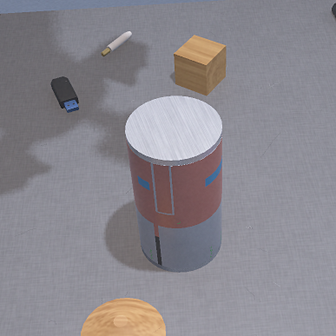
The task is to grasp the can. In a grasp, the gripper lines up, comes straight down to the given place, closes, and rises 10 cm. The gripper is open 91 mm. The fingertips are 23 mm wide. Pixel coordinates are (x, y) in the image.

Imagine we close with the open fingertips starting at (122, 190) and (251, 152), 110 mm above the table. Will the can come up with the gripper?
No
